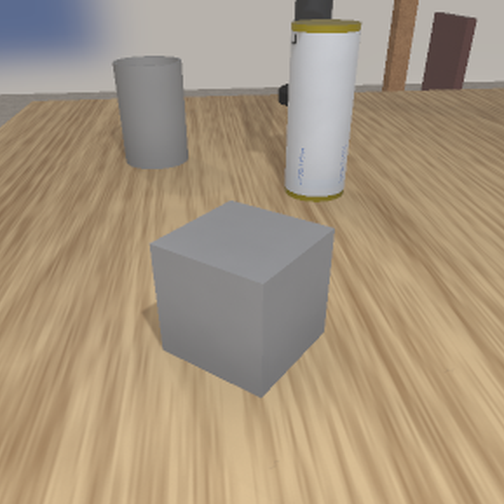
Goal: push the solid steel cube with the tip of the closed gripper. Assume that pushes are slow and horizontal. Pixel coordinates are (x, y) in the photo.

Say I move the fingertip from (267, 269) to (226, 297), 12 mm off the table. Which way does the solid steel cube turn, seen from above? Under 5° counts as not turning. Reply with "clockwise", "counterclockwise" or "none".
counterclockwise
